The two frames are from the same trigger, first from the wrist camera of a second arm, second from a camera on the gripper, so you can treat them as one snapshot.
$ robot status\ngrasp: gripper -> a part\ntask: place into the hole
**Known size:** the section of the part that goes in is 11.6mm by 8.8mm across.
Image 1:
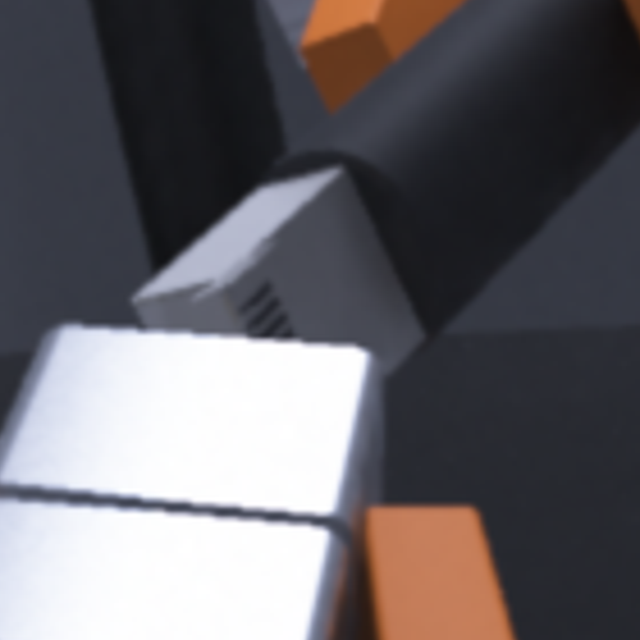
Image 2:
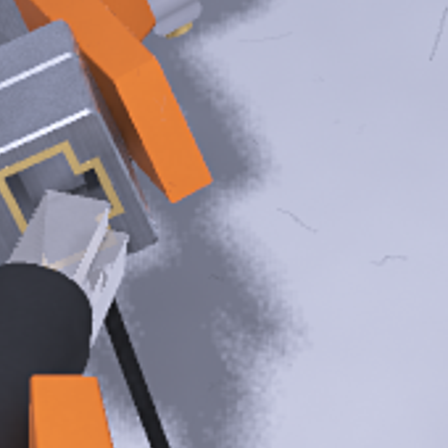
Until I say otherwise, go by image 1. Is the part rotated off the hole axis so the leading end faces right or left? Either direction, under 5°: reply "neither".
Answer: left

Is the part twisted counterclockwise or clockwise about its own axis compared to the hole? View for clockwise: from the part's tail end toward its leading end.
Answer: clockwise

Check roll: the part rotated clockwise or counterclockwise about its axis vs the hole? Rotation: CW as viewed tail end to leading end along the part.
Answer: clockwise

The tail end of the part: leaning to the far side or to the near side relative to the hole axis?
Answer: near side

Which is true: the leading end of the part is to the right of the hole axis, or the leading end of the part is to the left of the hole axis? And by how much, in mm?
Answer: 1 mm left

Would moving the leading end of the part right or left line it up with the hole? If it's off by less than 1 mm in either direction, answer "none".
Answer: right
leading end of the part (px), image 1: (216, 381)
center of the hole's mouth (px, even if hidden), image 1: (211, 490)
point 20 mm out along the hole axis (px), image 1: (263, 315)
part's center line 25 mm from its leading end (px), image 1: (420, 189)
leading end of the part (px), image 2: (75, 241)
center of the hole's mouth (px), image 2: (55, 209)
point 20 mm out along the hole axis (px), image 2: (78, 298)
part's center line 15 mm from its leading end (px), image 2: (35, 321)
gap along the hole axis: 10 mm
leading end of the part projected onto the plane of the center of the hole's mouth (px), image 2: (63, 198)
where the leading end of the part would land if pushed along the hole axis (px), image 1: (187, 475)
